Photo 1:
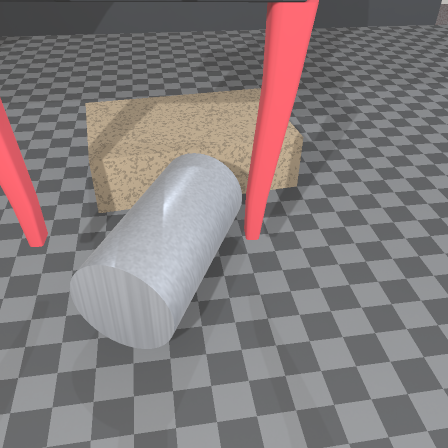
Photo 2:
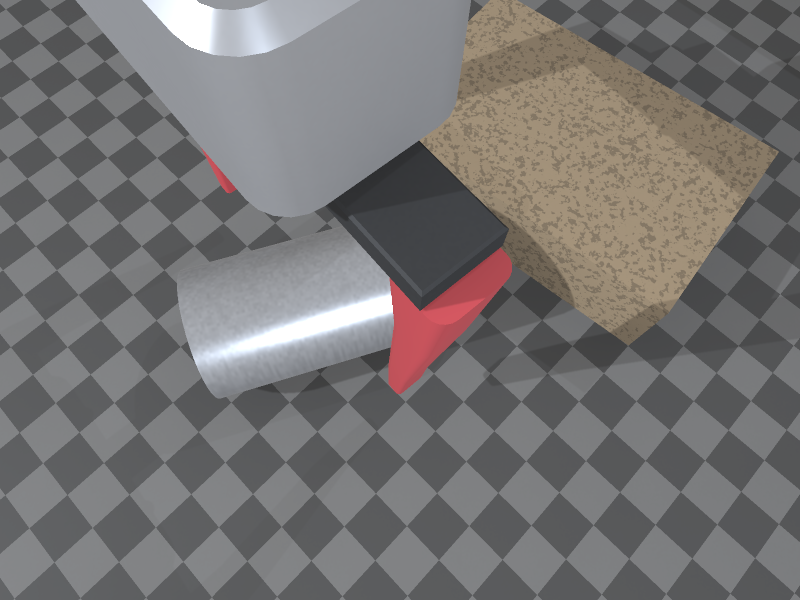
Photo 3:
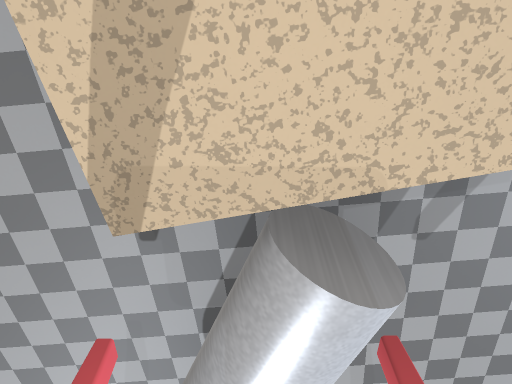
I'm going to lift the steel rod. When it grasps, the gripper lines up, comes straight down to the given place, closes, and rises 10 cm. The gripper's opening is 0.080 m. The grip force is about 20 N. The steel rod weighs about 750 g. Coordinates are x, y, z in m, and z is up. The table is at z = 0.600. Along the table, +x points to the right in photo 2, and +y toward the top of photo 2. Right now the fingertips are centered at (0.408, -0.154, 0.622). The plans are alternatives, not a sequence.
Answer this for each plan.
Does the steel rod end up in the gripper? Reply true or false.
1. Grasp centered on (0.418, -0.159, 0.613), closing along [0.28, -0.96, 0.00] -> true
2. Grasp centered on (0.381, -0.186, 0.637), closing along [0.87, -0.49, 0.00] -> false
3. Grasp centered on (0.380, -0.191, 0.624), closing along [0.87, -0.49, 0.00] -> false
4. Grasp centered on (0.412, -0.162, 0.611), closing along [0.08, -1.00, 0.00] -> true
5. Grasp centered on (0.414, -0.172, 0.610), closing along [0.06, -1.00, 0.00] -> true
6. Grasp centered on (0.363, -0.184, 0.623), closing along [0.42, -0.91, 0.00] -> false
